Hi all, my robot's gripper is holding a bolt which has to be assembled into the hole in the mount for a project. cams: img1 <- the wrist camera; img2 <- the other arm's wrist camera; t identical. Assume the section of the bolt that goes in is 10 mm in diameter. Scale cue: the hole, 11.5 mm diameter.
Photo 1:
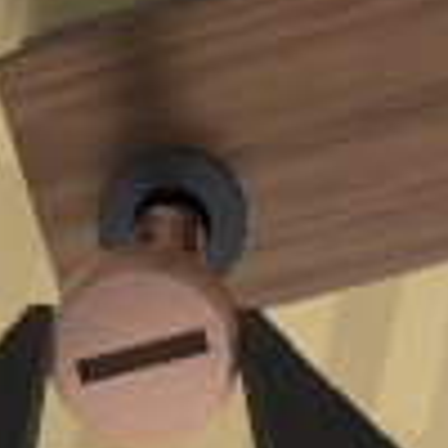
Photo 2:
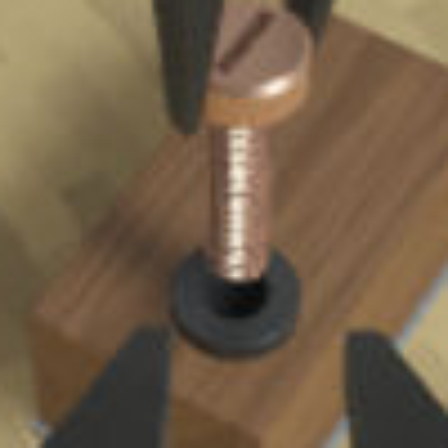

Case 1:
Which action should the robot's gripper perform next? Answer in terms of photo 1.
It's lined up and straight, so guide it straight in.
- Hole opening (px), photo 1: [171, 225]
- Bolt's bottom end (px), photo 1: [169, 239]
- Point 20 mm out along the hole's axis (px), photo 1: [163, 256]
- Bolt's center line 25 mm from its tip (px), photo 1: [158, 284]
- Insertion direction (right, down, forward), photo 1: [0.07, -0.30, 0.95]
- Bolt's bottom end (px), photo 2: [237, 257]
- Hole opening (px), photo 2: [235, 291]
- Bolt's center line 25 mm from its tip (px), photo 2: [240, 163]
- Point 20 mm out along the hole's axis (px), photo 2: [237, 220]
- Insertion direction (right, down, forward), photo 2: [-0.02, 0.51, 0.86]
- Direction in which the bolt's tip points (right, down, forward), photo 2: [-0.02, 0.50, 0.86]
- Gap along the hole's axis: 9.7 mm
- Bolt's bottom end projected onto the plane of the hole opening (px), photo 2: [236, 290]
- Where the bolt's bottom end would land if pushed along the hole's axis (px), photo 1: [172, 225]
